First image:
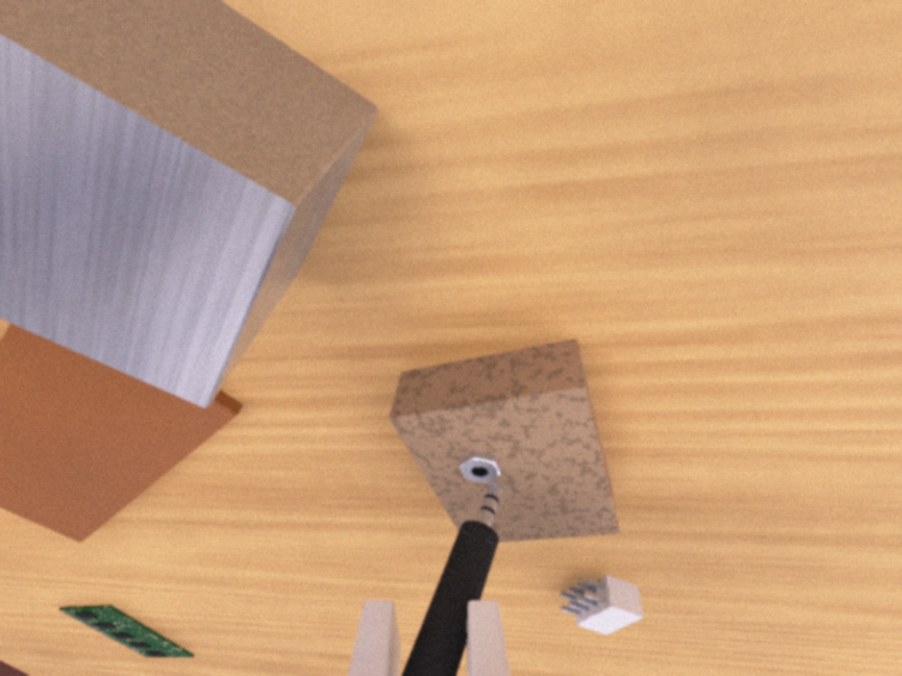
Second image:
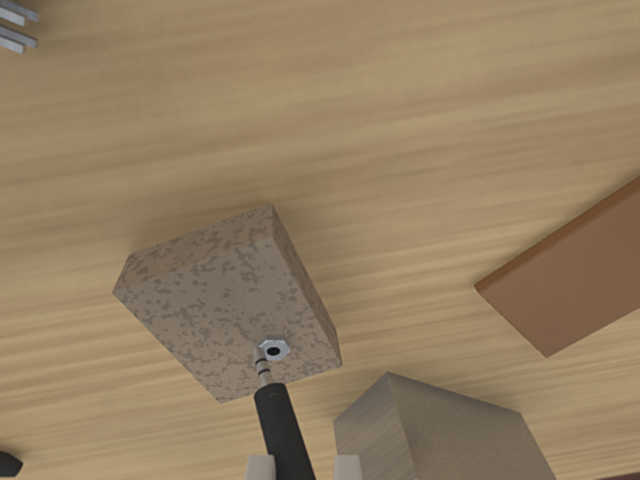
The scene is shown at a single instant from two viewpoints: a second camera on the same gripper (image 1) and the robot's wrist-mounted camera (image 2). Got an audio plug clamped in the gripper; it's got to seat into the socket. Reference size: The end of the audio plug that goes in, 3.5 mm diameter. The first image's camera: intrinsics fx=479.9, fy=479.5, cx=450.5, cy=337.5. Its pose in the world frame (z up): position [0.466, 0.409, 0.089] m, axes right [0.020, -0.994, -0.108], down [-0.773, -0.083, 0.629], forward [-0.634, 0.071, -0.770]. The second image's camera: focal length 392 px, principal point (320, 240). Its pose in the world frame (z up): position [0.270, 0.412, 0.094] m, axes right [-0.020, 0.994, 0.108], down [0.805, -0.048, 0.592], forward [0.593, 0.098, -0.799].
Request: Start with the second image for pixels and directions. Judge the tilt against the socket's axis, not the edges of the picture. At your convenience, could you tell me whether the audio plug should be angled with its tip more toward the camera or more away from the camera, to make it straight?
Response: Away
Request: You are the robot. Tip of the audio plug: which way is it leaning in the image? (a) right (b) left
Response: b
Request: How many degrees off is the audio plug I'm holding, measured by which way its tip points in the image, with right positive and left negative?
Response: -14.5°
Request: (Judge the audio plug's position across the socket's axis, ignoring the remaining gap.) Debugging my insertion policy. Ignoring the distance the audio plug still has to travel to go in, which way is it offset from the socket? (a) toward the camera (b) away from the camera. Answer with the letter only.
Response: a
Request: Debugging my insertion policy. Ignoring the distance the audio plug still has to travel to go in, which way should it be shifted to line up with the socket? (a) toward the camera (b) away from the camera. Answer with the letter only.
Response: b
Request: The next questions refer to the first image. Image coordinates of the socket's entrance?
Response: (479, 471)
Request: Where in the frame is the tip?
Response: (496, 485)
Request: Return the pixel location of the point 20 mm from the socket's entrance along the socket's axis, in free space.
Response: (473, 551)
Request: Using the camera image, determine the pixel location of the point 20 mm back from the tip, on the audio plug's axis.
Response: (471, 557)
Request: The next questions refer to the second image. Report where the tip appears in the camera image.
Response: (257, 349)
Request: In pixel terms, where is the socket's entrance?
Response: (273, 351)
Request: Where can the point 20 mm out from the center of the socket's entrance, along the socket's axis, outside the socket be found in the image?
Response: (274, 414)
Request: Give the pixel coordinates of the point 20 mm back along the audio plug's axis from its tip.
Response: (276, 413)
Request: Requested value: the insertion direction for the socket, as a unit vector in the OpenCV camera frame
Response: [-0.11, -0.59, 0.80]
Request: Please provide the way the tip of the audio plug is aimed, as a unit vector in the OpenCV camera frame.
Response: [-0.35, -0.62, 0.71]
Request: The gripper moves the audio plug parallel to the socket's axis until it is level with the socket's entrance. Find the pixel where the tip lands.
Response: (257, 345)
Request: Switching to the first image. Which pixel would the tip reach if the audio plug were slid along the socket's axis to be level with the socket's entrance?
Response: (497, 480)
